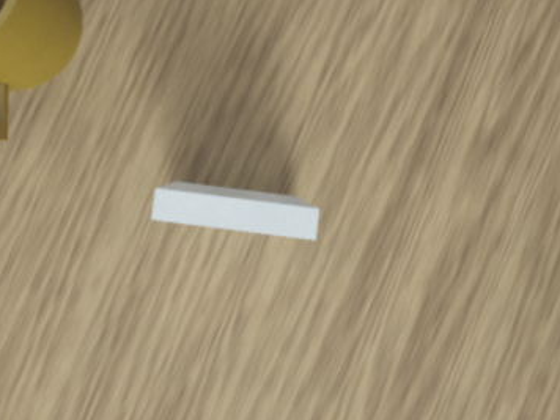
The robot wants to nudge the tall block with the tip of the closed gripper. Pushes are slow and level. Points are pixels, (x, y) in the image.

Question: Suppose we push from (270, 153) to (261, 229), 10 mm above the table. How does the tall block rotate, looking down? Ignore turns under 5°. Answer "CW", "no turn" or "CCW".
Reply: CW
